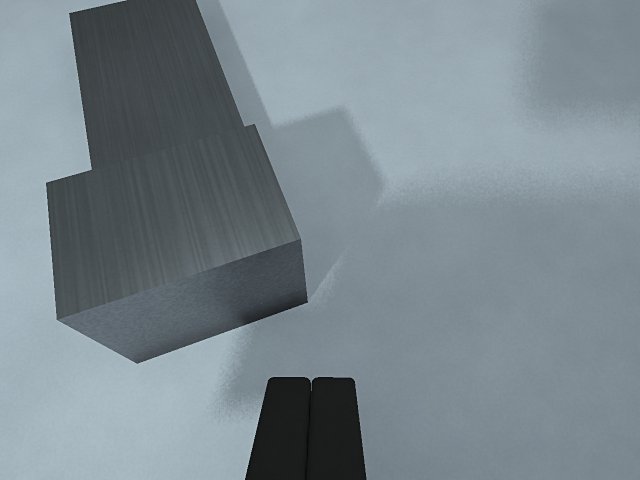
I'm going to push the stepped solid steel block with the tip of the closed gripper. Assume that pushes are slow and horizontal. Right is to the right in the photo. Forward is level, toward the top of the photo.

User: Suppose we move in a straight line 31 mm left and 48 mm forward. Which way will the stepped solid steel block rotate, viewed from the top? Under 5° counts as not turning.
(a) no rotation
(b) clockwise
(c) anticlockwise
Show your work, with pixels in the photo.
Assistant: The push goes from (311, 396) to (209, 228).
In the photo, it goes mostly up.
The center of mass is at (174, 163).
The push's line passes through the center of mass.
Pushing up, through the center of mass, slides it with almost no turn.
Answer: a

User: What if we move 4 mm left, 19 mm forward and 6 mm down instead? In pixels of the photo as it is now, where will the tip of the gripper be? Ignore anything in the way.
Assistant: (297, 326)

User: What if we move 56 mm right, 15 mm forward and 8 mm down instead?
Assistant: (510, 342)

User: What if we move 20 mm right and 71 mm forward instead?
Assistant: (373, 168)

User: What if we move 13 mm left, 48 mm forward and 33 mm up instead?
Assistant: (252, 158)
